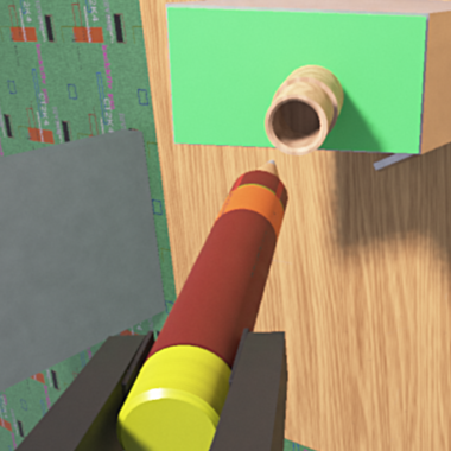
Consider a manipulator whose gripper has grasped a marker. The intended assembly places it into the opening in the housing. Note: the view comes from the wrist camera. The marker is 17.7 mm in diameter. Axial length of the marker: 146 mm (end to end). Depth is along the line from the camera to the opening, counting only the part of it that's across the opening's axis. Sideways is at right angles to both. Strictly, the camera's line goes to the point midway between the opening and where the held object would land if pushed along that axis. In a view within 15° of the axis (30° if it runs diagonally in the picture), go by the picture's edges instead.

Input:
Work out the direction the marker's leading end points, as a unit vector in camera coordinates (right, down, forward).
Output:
[0.00, -0.35, 0.94]

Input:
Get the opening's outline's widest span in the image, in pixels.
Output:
50 px

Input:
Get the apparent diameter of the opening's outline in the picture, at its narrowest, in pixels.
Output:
47 px

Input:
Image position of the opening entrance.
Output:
(295, 125)

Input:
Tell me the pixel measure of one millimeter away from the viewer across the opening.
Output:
2.4

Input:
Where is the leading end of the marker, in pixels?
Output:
(272, 162)

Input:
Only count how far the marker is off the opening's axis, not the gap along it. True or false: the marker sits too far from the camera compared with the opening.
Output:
True

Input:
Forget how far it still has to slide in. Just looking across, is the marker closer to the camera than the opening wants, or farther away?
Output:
farther away

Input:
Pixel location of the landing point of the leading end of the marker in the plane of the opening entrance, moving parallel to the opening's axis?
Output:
(290, 131)
